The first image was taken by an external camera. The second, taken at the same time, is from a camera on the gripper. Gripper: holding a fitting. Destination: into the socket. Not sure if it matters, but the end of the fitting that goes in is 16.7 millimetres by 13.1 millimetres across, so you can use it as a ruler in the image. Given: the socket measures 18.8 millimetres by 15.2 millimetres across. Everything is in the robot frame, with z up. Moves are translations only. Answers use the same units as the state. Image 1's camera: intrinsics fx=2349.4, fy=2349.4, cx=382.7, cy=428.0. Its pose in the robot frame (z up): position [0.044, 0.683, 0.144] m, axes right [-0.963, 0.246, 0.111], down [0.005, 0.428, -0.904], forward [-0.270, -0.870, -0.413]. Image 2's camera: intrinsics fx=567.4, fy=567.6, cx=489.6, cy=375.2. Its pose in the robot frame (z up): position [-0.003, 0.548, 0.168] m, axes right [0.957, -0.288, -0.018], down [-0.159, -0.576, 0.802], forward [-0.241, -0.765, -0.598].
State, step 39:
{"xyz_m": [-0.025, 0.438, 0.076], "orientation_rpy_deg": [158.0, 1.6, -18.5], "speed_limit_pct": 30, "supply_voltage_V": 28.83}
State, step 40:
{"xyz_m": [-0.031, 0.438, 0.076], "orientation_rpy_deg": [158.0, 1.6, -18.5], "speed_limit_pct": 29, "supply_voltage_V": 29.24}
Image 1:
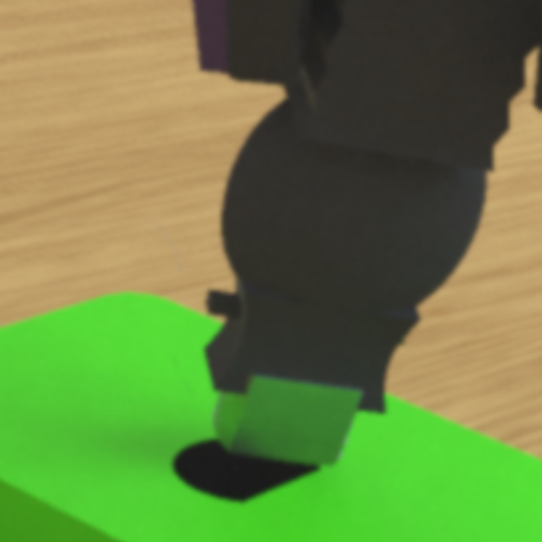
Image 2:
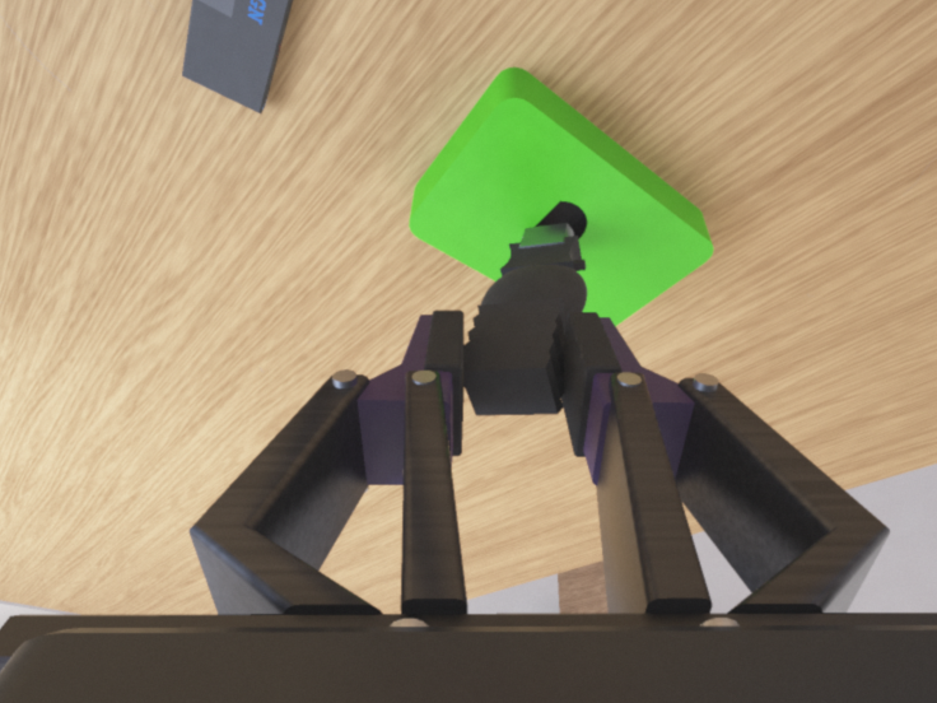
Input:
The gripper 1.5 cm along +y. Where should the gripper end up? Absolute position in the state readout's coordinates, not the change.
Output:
[-0.031, 0.453, 0.076]
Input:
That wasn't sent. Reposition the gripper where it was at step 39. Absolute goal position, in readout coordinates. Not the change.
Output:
[-0.025, 0.438, 0.076]
